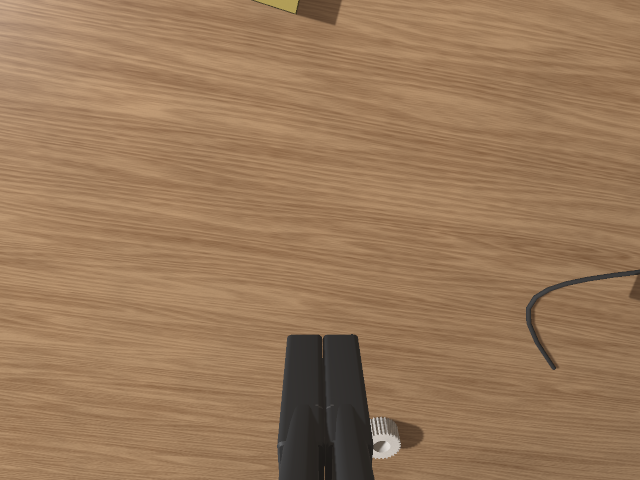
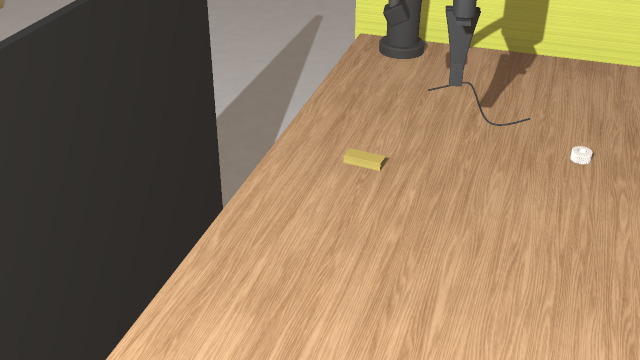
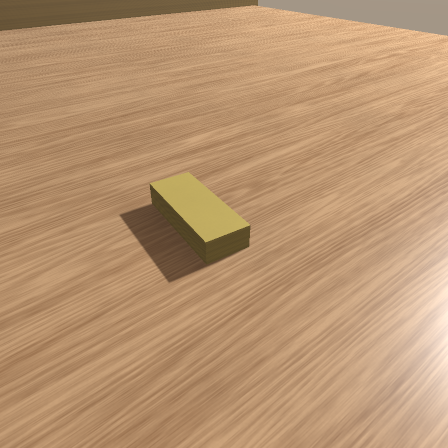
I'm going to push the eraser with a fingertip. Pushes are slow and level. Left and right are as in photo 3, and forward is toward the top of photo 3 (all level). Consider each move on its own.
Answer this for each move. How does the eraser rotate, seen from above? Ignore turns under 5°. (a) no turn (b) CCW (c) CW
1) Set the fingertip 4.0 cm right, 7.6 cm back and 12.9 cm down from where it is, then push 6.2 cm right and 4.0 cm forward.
c
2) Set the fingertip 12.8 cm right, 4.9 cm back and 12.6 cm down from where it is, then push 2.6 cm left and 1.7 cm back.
b
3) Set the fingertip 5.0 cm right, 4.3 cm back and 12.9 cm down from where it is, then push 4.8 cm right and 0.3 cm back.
c
